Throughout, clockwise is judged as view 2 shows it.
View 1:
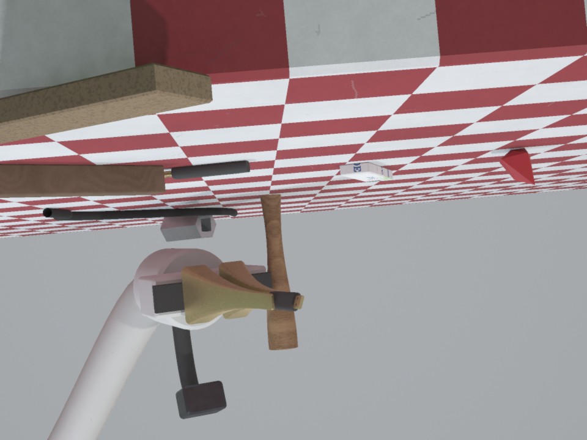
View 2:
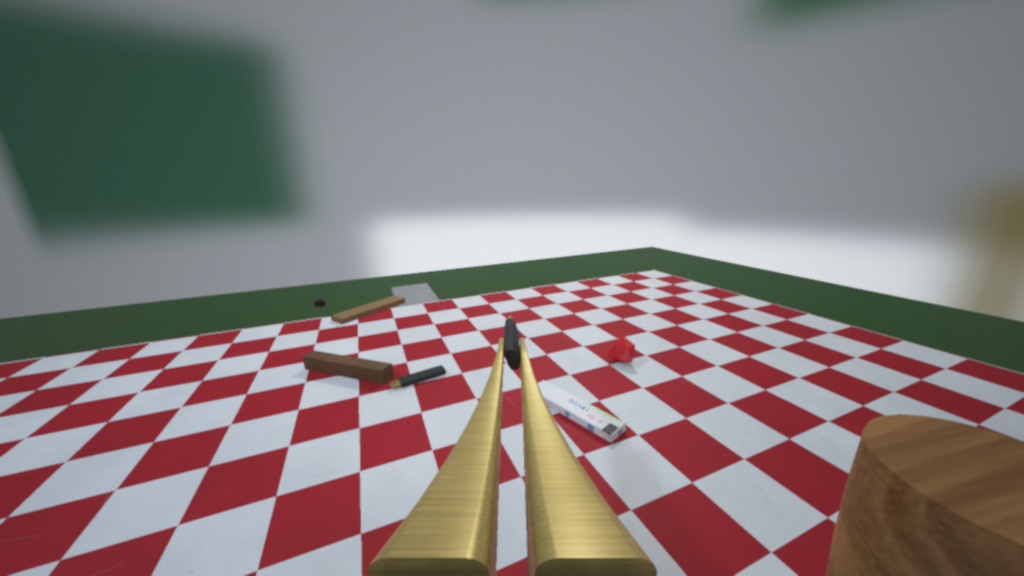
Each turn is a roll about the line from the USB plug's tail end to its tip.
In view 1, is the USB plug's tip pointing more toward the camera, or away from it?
toward

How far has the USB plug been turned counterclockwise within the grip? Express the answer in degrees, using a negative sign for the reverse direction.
23

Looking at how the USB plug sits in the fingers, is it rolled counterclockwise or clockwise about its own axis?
counterclockwise
